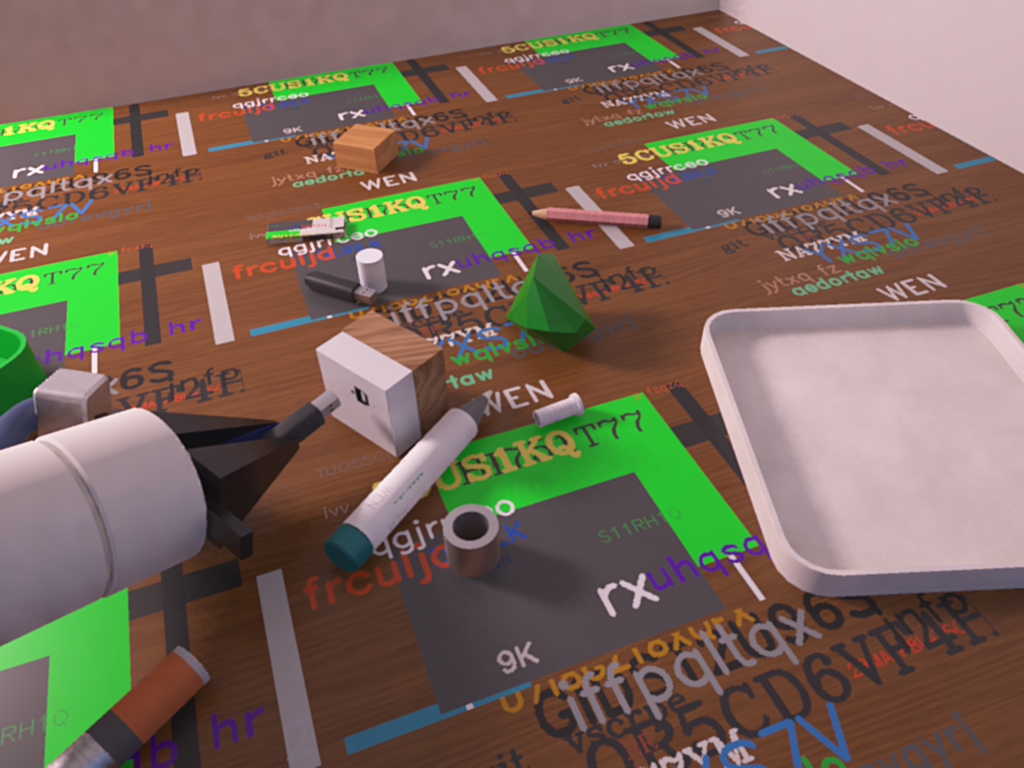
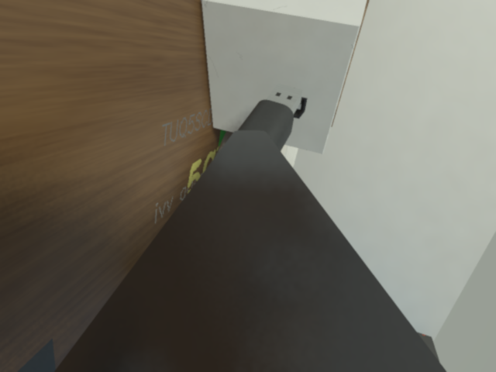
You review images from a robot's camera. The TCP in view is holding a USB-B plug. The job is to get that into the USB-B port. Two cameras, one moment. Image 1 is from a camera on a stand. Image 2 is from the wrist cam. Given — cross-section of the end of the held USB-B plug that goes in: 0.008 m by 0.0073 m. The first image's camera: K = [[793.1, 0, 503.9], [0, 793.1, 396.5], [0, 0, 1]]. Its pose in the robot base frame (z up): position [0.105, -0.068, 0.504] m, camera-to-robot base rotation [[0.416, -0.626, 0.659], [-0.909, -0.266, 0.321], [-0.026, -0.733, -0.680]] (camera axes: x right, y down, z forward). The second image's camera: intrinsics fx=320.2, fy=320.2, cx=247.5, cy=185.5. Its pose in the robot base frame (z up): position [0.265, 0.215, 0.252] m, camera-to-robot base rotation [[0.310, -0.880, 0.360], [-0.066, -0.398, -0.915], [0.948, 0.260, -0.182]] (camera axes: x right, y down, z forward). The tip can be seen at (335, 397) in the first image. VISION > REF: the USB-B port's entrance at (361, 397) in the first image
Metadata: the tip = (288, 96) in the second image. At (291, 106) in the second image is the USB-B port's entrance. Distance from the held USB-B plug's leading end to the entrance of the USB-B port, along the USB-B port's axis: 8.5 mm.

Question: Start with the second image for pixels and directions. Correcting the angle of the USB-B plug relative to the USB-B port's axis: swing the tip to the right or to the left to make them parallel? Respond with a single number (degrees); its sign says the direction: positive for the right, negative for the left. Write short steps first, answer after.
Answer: Tip at (288, 96)
10 mm back along its center line: (277, 114)
If it were straight, that would be at (280, 116)
The difference has a component of 3.9 px to the left
At about 3.42 px/mm, that's 3.9 / 3.42 = 1.1 mm
Its back end leans asin(1.1 / 10) = 6° that way, so its tip points to the right
Answer: -6

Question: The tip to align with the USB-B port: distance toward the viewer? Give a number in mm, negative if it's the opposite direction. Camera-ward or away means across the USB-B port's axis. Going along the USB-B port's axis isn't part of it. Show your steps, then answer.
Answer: The second image: tip at (288, 96), USB-B port at (291, 106)
The first image: tip at (335, 397), USB-B port at (361, 397)
Let g be the gap along the axis, d the offset away from the second image's camera, and s the offset to the right in the second image
s ≈ -1.9 mm
In the second image it looks -2.4 mm out along the axis: 0.62 g + 0.78 d + 0.01 s = -2.4
In the first image it looks 10.5 mm out along the axis: 0.9 g - 0.22 d - 0.37 s = 10.5
Solving: g = 8.5 mm, d = -9.8 mm
Answer: -9.8
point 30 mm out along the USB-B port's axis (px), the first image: (315, 430)
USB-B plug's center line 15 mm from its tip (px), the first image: (312, 415)
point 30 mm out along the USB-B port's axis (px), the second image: (267, 167)
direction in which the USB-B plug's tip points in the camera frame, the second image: [0.42, -0.69, 0.60]
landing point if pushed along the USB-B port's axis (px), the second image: (295, 81)
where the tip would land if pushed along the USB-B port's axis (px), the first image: (348, 388)
